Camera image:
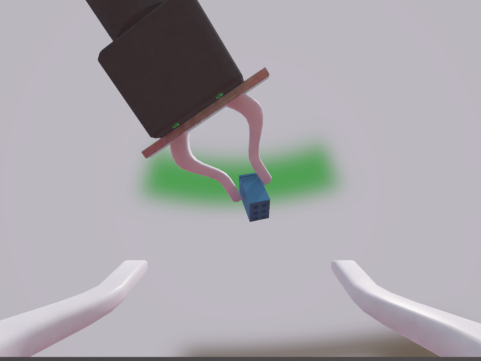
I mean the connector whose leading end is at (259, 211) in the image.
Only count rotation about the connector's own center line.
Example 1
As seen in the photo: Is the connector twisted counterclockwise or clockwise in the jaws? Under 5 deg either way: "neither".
Clockwise
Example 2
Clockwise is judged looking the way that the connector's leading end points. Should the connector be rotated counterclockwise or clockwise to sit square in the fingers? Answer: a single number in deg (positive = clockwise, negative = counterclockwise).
+28
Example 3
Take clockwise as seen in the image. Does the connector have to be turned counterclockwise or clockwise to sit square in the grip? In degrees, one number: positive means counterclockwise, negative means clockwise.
+28
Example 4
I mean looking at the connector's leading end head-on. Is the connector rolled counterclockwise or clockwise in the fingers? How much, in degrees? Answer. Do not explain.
28 deg clockwise
